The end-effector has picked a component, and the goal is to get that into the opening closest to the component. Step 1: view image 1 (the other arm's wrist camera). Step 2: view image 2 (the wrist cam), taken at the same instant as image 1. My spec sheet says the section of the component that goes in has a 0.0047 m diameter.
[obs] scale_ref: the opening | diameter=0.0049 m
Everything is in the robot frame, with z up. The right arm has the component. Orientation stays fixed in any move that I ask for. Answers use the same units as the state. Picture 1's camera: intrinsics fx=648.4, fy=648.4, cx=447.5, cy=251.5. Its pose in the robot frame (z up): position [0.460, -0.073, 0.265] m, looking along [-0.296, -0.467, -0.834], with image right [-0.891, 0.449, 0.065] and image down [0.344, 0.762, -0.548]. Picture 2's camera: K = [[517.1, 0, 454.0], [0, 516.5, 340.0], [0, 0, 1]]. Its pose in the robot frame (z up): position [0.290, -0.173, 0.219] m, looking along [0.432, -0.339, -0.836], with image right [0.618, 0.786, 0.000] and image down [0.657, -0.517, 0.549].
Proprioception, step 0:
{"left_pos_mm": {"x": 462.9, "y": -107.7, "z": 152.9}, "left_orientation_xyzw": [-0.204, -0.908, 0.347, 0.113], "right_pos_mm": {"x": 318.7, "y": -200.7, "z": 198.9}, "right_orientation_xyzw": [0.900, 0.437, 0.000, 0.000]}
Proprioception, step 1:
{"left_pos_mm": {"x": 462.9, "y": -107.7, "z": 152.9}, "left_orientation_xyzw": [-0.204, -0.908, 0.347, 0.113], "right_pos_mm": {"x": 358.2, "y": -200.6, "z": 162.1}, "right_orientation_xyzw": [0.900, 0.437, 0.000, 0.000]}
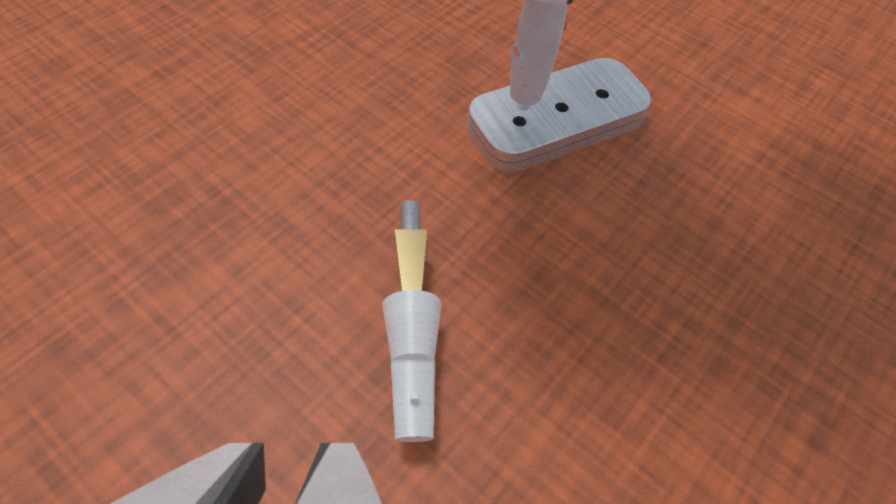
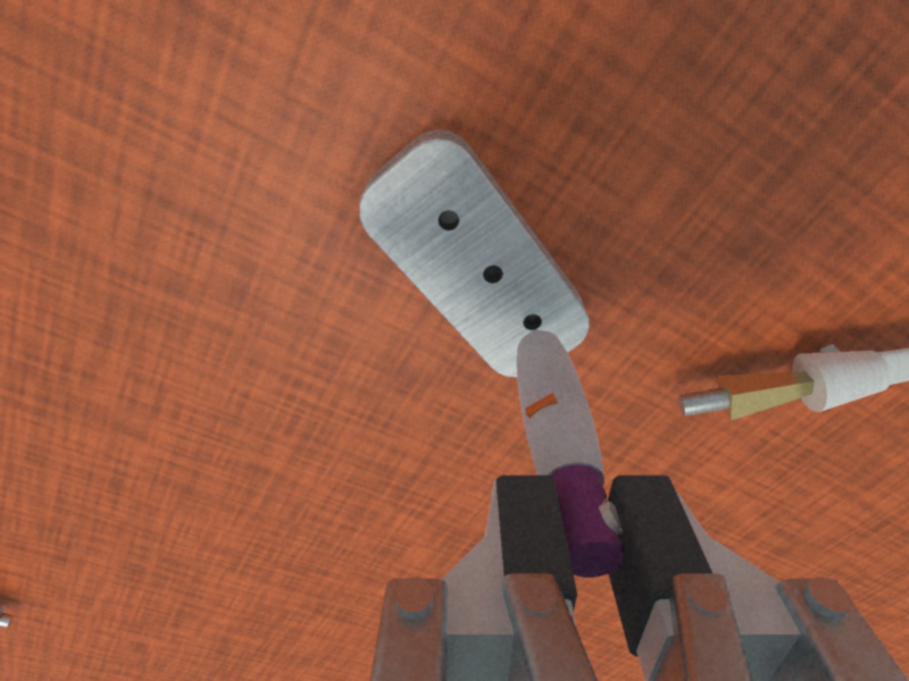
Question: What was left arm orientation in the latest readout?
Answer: [-0.204, -0.908, 0.347, 0.113]
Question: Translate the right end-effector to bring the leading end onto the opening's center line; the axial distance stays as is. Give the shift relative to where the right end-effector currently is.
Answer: {"x": 0.1, "y": 0.0, "z": 0.0}
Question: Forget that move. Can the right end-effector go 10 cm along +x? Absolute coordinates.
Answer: {"x": 458.2, "y": -200.6, "z": 162.1}
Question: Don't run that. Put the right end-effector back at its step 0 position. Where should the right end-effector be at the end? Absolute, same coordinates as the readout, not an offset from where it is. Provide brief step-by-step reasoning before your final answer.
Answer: Now at {"x": 358.2, "y": -200.6, "z": 162.1}
Move by {"x": -39.5, "y": -0.1, "z": 36.8}
x: 358.2 - 39.5 = 318.7
y: -200.6 - 0.1 = -200.7
z: 162.1 + 36.8 = 198.9
Final answer: {"x": 318.7, "y": -200.7, "z": 198.9}
